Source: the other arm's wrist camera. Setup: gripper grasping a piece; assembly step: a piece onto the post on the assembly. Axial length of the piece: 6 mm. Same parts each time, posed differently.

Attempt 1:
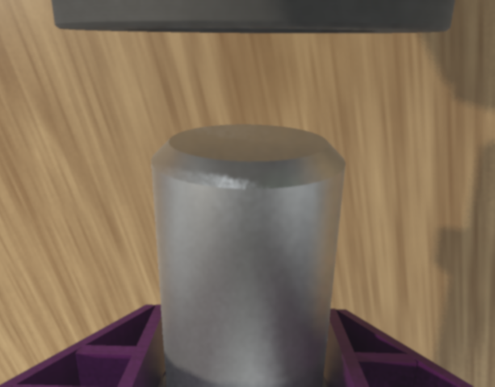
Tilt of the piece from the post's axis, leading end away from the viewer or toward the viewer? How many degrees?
0.0 degrees
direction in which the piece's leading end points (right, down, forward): [-0.01, 0.94, 0.35]

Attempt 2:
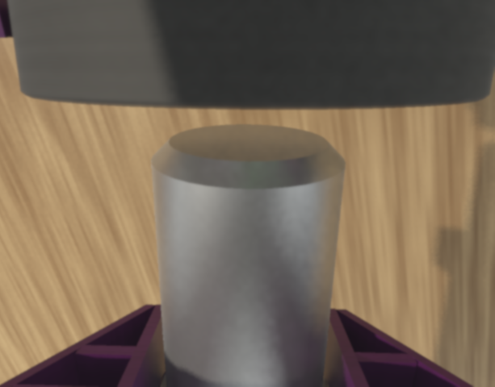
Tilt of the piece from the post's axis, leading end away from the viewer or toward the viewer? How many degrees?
toward, 3.8 degrees
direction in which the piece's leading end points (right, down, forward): [-0.01, 0.96, 0.29]

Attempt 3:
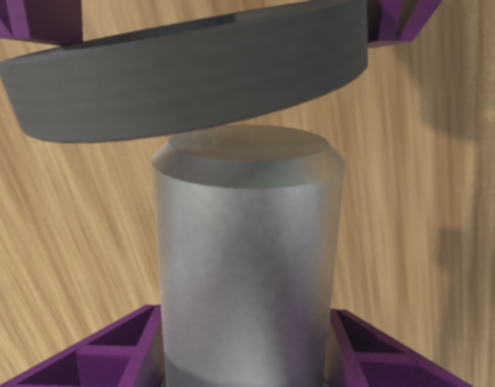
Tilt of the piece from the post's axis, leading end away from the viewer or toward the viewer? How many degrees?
away, 4.3 degrees
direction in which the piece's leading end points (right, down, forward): [0.16, 0.89, 0.42]

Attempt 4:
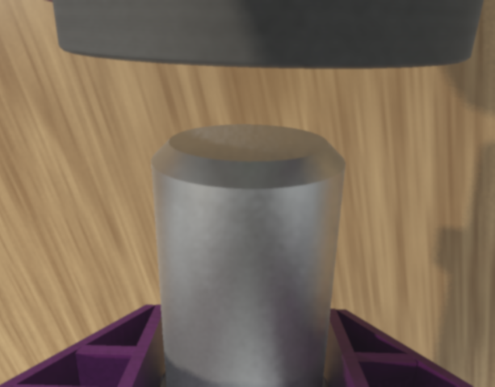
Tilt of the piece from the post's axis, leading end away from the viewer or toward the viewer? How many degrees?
away, 2.1 degrees
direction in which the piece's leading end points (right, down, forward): [-0.02, 0.92, 0.39]

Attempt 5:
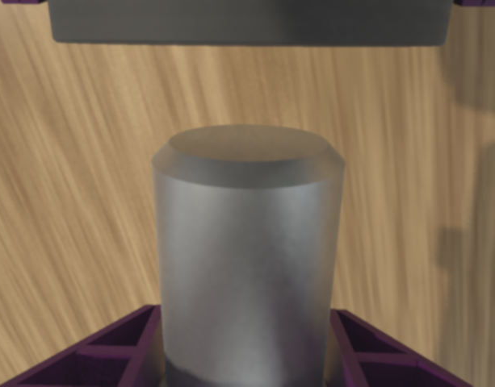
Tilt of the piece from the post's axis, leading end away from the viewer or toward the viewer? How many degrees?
0.0 degrees
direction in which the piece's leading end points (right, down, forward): [-0.01, 0.94, 0.35]

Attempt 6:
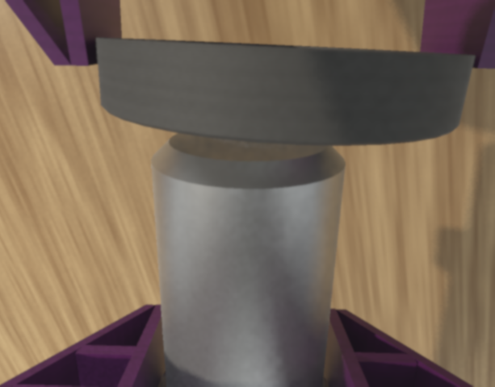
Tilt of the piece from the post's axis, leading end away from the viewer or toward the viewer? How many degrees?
toward, 0.3 degrees
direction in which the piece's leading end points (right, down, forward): [-0.04, 0.94, 0.35]
